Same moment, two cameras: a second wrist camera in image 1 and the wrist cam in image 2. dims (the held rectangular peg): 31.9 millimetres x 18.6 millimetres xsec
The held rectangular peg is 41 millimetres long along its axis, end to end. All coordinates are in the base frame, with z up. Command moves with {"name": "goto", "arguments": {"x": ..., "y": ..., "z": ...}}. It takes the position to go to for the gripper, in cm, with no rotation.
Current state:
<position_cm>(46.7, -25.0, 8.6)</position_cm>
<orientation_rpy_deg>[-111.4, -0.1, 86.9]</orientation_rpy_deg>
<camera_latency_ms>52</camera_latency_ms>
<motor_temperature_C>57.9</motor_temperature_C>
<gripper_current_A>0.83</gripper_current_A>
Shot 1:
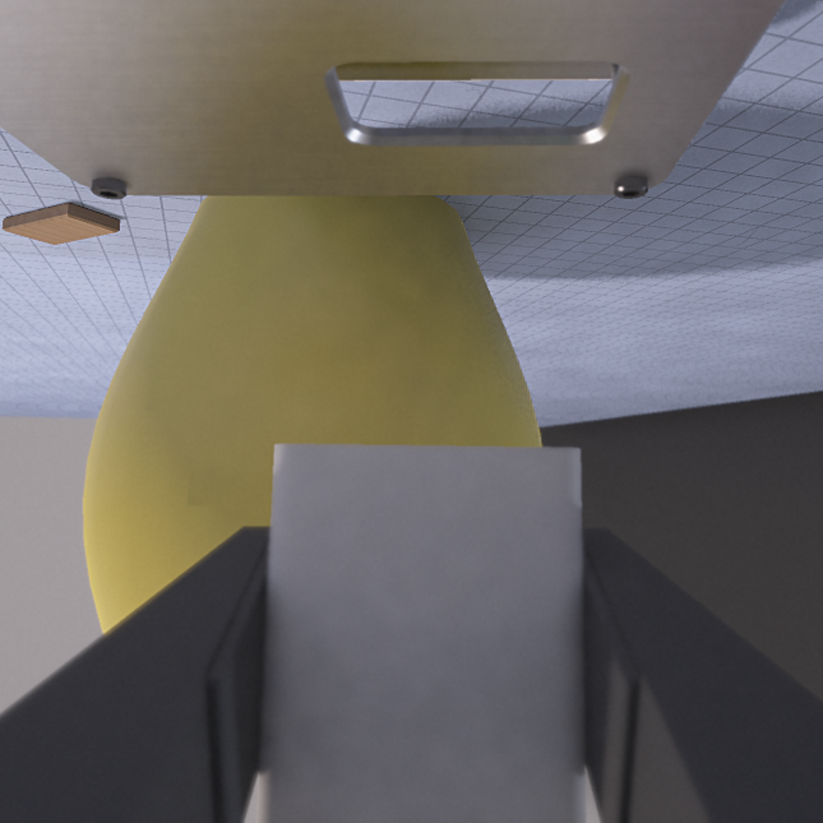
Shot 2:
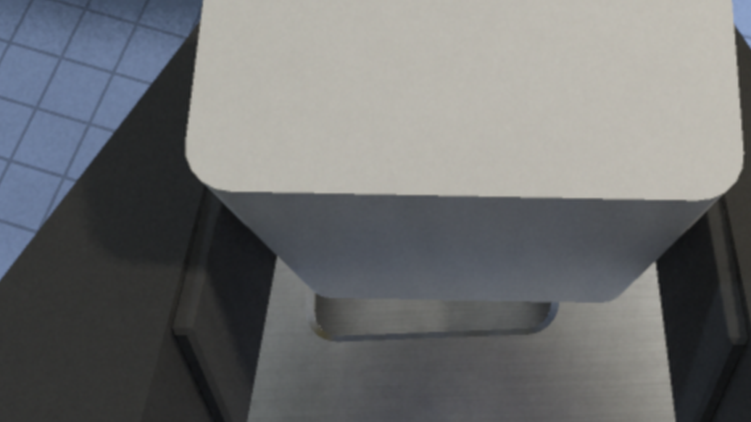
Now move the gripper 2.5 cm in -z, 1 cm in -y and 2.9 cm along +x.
{"name": "goto", "arguments": {"x": 49.6, "y": -26.0, "z": 6.1}}
